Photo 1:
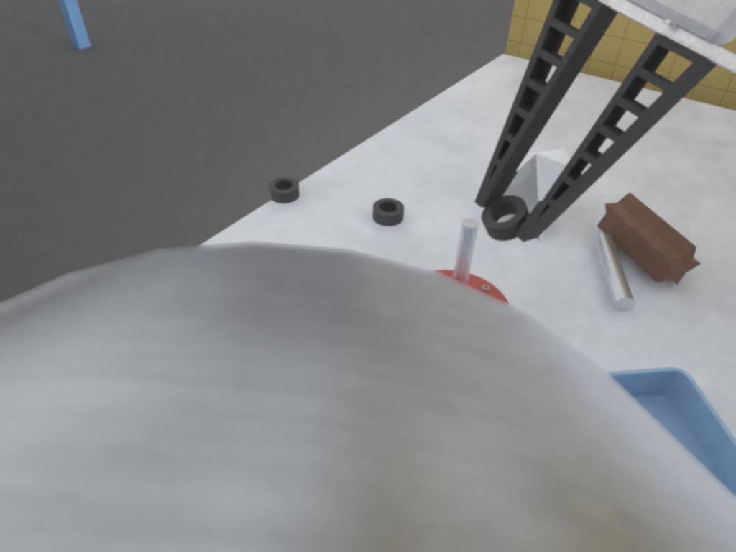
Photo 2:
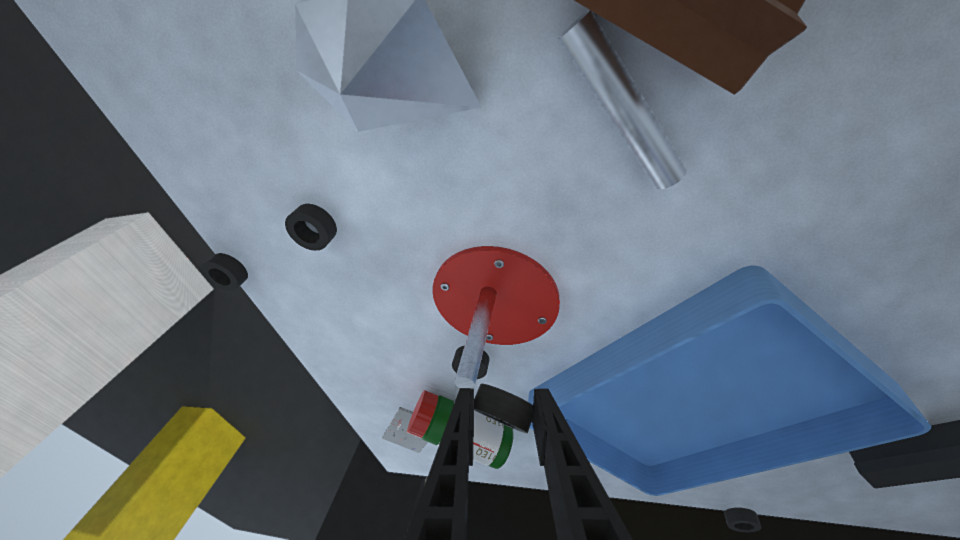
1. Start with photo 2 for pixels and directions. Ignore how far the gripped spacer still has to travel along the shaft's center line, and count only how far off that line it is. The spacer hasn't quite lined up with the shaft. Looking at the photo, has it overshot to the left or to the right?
It has overshot to the right.
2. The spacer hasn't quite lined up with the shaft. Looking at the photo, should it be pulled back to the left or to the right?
It should be pulled back to the left.
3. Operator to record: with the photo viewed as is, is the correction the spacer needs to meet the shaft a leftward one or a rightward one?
Leftward
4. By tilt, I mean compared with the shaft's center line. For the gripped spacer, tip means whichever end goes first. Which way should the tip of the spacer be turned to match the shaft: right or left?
Left
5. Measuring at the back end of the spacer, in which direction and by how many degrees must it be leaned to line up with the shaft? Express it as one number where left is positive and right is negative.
-10°
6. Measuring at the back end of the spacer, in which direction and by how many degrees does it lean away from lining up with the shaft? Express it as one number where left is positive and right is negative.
+10°
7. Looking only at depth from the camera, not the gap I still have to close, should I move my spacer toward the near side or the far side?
Toward the far side.
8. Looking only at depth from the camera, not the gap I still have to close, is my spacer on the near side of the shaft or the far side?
It's on the near side.
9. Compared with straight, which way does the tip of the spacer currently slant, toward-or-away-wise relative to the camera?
Toward the camera
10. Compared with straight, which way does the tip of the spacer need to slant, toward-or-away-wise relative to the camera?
Away from the camera
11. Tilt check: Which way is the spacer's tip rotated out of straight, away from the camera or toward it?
The tip is rotated 26° toward the camera.
